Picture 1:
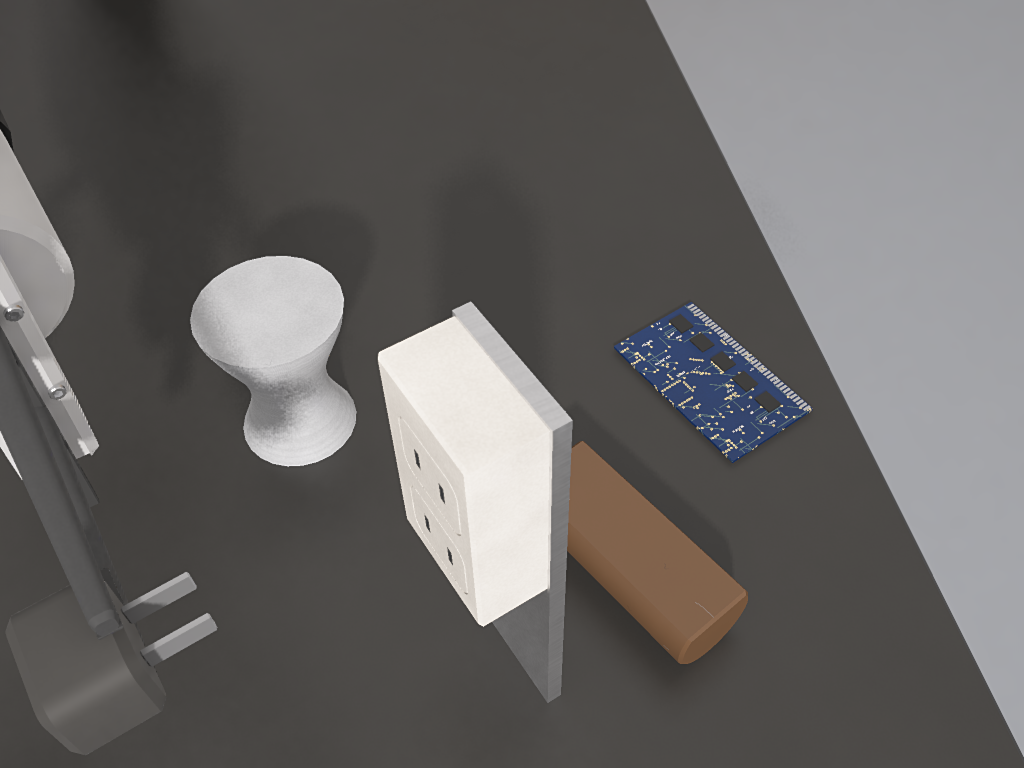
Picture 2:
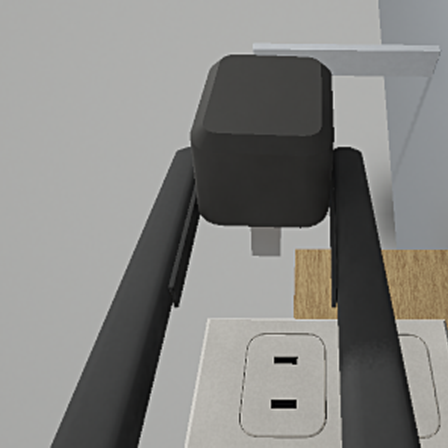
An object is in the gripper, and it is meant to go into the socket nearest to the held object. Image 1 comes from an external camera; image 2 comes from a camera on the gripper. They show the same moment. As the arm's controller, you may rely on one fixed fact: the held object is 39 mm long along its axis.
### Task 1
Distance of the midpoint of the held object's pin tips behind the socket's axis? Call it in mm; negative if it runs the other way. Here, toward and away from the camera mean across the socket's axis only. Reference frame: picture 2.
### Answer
3
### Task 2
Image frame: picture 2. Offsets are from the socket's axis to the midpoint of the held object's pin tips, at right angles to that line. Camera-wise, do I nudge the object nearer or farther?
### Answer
nearer
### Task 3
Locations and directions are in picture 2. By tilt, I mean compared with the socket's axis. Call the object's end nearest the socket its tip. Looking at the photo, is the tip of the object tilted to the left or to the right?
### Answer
To the left.
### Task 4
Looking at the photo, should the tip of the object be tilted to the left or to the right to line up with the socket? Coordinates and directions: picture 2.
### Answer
To the right.
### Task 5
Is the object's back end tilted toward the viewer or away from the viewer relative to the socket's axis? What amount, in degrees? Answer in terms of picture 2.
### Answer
0 degrees
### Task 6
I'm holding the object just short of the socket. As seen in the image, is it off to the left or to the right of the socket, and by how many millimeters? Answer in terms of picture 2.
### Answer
To the left, 2 mm
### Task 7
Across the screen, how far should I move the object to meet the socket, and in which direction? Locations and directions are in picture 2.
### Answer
2 mm to the right
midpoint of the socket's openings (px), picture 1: [429, 476]
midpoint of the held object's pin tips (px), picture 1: [202, 599]
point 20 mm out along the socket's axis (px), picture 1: [360, 512]
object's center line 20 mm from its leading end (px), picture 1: [121, 645]
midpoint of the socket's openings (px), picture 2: [284, 381]
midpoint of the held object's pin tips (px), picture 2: [268, 232]
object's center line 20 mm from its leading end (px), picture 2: [267, 167]
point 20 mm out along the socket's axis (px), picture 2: [283, 343]
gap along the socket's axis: 62 mm
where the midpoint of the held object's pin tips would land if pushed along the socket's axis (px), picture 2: [276, 373]
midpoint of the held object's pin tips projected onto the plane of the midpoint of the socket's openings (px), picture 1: [433, 477]
